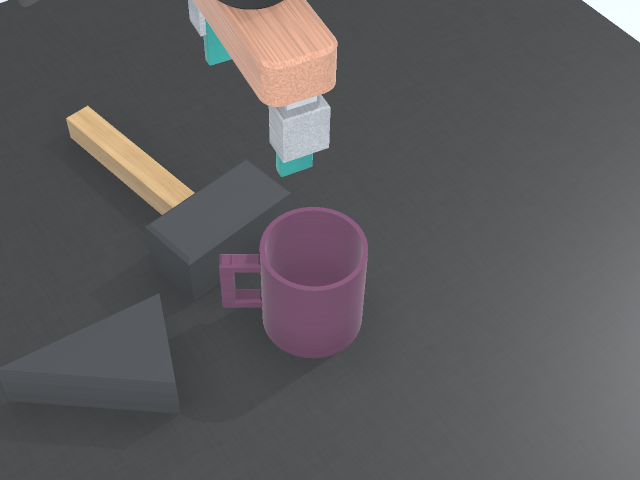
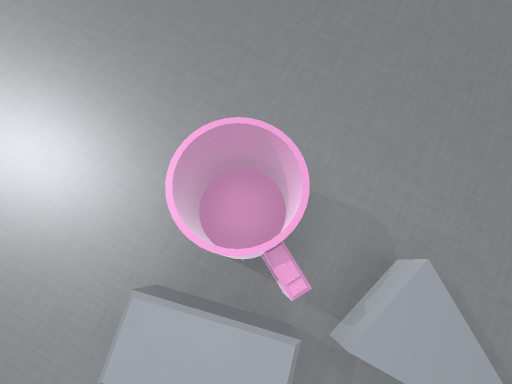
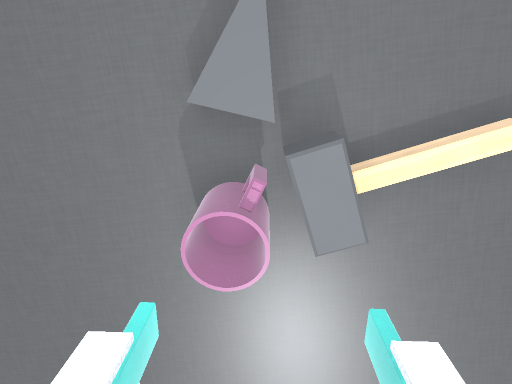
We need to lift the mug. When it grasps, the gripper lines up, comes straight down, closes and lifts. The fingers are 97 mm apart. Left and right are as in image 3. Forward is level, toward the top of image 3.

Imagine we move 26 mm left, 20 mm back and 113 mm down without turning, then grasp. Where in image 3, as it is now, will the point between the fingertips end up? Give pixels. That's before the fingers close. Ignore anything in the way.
[231, 244]

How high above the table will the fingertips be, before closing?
74 mm

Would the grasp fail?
No.
